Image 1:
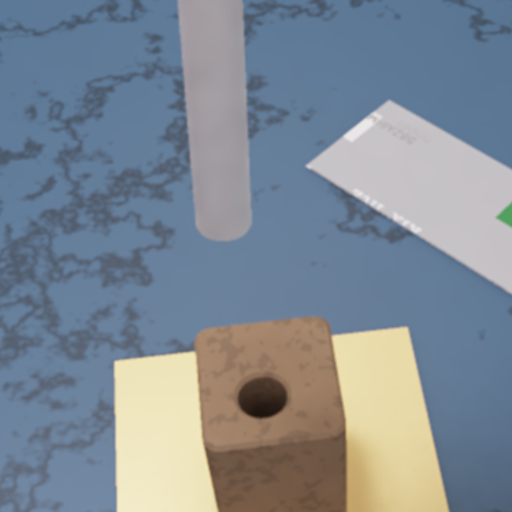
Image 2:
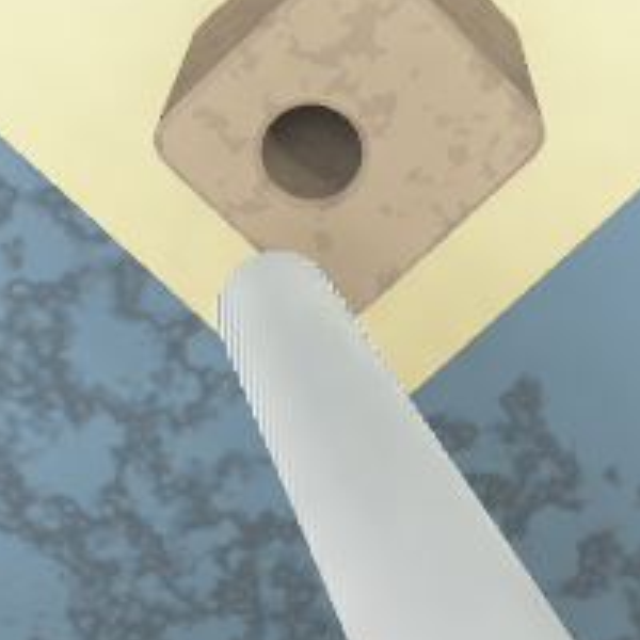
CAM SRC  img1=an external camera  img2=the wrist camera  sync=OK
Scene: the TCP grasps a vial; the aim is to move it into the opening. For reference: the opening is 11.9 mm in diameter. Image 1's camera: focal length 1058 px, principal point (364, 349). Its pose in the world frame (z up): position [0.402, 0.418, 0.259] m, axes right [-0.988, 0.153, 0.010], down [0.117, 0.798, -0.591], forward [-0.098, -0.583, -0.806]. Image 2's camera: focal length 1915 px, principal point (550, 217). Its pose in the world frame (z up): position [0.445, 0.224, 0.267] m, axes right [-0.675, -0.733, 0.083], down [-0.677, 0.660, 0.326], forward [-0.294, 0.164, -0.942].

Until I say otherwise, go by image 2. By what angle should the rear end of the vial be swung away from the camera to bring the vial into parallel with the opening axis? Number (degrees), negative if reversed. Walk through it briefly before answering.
Tip at (274, 305)
50 mm back along its center line: (384, 508)
If it were straight, that would be at (233, 592)
The difference has a component of 89.7 px closer to the camera
At about 13.81 px/mm, that's 89.7 / 13.81 = 6.5 mm
Its rear end leans asin(6.5 / 50) = 7° that way, so its tip points farther from the camera
So: 7

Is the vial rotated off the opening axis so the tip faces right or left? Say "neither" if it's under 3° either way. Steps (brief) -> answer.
Tip at (274, 305)
50 mm back along its center line: (384, 508)
If it were straight, that would be at (233, 592)
The difference has a component of 138.4 px right
At about 15.57 px/mm, that's 138.4 / 15.57 = 8.9 mm
Its rear end leans asin(8.9 / 50) = 10° that way, so its tip points left
So: left

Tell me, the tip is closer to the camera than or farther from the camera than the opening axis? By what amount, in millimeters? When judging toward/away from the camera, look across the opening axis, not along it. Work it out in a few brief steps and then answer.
Image 2: tip at (274, 305), opening at (311, 154)
Image 1: tip at (223, 226), opening at (262, 395)
Let g be the gap along the axis, d the offset away from image 2's camera, and s the offset to the right in image 2
s ≈ -1.7 mm
In image 2 it looks 13.7 mm out along the axis: 0.3 g + 0.95 d + 0.01 s = 13.7
In image 1 it looks 33.4 mm out along the axis: 0.56 g - 0.66 d + 0.51 s = 33.4
Solving: g = 57.0 mm, d = -3.6 mm
So: closer, 3.6 mm
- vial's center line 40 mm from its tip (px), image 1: (212, 31)
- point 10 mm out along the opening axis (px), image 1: (259, 371)
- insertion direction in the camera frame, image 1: [-0.01, 0.59, 0.81]
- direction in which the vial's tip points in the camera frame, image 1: [-0.04, 0.75, 0.66]
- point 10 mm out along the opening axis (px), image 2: (308, 181)
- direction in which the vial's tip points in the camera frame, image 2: [-0.28, -0.22, 0.94]
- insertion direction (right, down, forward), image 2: [-0.08, -0.33, 0.94]
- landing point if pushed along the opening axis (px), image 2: (300, 125)
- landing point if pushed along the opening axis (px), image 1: (247, 391)

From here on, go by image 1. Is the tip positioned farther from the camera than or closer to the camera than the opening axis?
farther

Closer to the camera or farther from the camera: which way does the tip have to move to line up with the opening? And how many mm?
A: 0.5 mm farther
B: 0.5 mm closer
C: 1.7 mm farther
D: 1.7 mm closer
D
